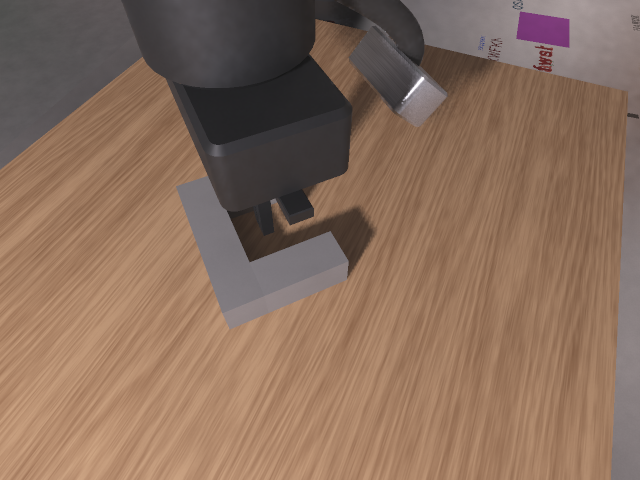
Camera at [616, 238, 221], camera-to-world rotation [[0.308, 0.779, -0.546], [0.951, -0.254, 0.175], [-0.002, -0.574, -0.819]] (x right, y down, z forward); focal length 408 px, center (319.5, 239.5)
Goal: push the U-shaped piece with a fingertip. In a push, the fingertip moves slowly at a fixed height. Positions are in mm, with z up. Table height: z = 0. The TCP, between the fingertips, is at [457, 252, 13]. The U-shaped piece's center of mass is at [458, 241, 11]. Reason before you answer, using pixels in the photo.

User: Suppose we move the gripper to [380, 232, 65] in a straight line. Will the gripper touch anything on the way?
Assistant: Path of the gripper's tip: [265, 227] to [196, 91]
Height above the table: 13 mm to 65 mm
Nothing is in the way.
Answer: No.
